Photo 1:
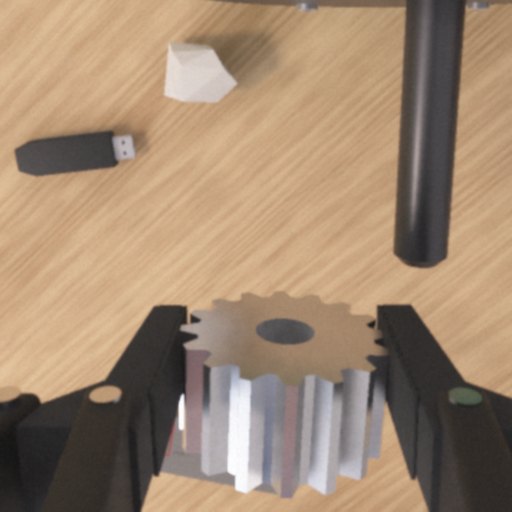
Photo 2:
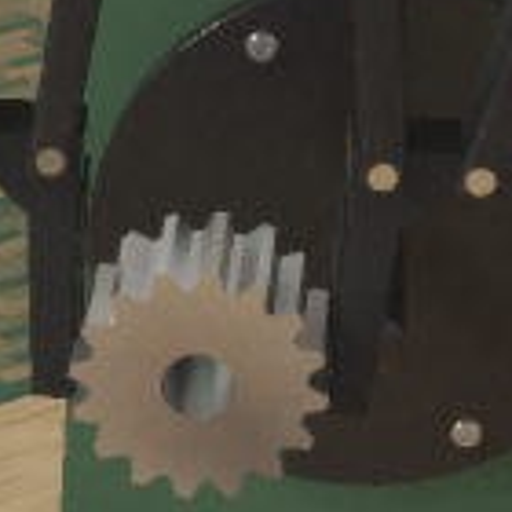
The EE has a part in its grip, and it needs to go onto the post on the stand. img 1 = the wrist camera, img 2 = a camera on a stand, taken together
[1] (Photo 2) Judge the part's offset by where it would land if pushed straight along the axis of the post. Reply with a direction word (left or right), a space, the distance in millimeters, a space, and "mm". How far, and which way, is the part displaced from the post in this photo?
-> left 27.4 mm

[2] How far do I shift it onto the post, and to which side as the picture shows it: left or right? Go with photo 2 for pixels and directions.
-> 27.4 mm to the right

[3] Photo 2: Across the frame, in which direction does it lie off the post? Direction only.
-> left

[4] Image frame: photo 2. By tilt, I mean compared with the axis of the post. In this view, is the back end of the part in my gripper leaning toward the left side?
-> Yes

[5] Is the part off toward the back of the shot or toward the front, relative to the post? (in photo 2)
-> Toward the front
